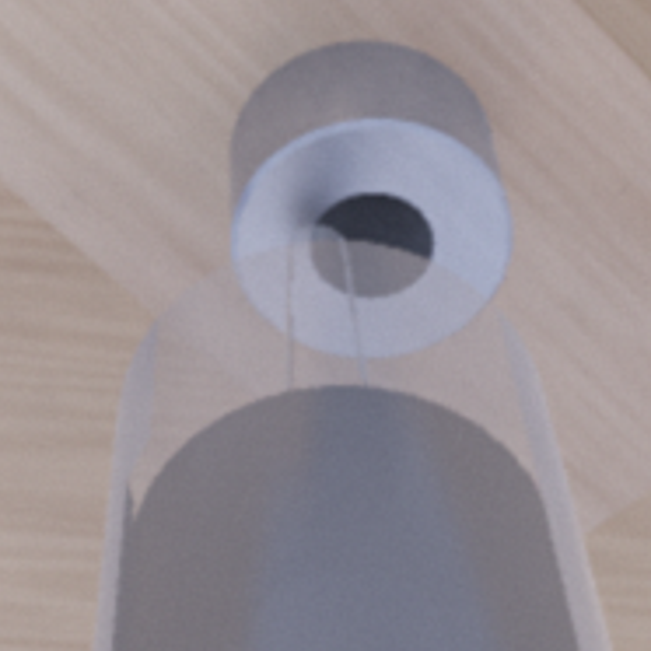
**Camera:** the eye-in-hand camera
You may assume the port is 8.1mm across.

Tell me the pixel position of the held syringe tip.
(316, 252)
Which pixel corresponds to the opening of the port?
(371, 245)
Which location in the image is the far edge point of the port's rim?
(377, 298)
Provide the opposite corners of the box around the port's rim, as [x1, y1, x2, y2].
[309, 192, 434, 298]
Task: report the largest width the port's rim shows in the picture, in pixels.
126
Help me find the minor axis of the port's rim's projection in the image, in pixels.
106
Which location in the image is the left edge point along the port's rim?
(309, 251)
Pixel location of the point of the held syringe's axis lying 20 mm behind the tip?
(329, 421)
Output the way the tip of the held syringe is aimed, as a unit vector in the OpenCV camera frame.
[0.04, -0.34, 0.94]
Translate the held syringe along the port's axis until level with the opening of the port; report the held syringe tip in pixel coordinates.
(315, 236)
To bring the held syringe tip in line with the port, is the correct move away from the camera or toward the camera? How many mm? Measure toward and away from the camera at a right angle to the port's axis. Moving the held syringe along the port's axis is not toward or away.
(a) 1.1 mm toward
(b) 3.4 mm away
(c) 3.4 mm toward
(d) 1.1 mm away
d
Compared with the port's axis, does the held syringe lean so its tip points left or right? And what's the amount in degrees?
0.0 degrees
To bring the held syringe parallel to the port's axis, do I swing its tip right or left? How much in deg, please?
0.0 degrees
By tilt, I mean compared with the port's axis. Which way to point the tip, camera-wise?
Toward the camera.
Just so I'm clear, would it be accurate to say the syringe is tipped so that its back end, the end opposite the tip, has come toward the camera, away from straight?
Yes
